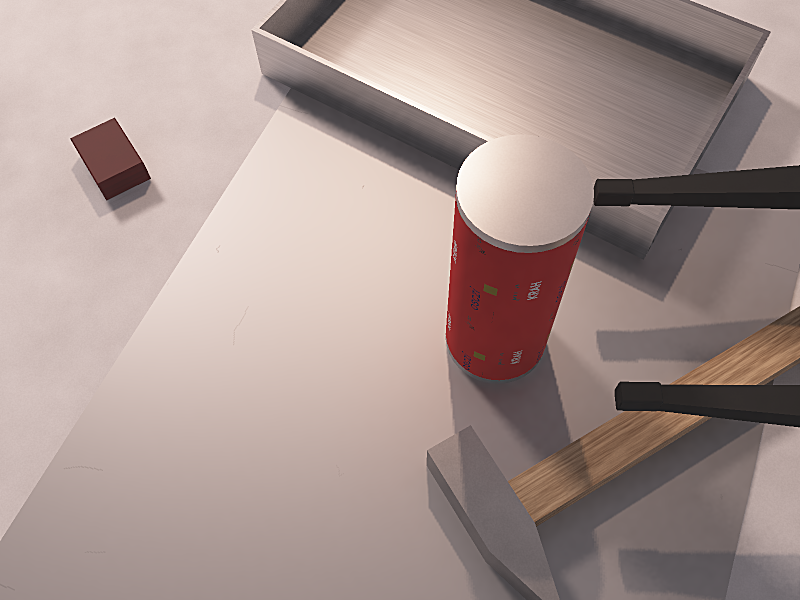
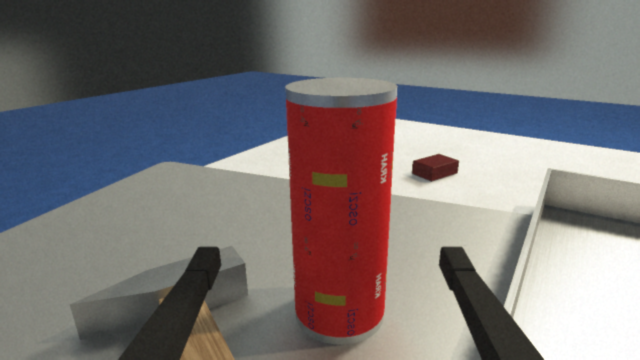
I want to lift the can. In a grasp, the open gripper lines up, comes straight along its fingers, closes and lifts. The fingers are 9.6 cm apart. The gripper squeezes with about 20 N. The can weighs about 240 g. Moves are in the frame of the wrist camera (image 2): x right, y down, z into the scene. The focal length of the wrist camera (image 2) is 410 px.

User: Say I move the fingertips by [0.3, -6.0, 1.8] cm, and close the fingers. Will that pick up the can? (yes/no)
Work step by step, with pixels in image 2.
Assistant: Open fingertips: [236, 126] and [435, 125]
Their height above the table: 11.6 cm
Way in: clear.
The fingers overlap it by 2.1 cm from their tips.
Width at the pads: 5.1 cm
Once gripped, the pads press on it about 15° from head-on.
Weight: about 240 g
Center of mass: [340, 211]
The pads can hold that.
Answer: yes
